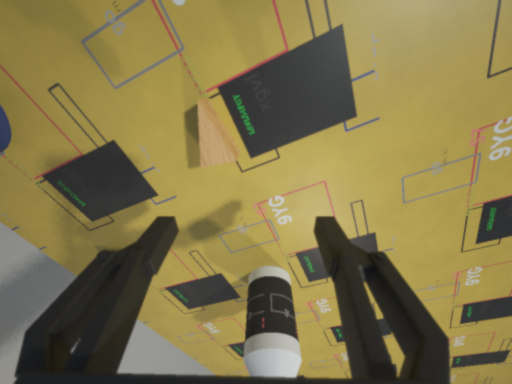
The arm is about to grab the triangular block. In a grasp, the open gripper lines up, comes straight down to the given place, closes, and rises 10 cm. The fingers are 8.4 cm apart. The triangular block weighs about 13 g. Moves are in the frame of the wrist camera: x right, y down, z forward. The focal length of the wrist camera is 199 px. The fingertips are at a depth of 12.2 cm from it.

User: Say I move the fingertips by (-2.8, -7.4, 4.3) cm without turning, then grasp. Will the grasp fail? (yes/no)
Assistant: no

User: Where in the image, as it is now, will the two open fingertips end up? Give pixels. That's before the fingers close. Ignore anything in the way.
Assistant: (164, 126) and (265, 125)

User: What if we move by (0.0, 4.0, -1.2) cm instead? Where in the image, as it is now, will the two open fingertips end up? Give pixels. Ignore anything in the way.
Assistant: (168, 298) and (320, 300)

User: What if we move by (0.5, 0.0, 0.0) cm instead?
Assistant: (185, 223) and (322, 223)
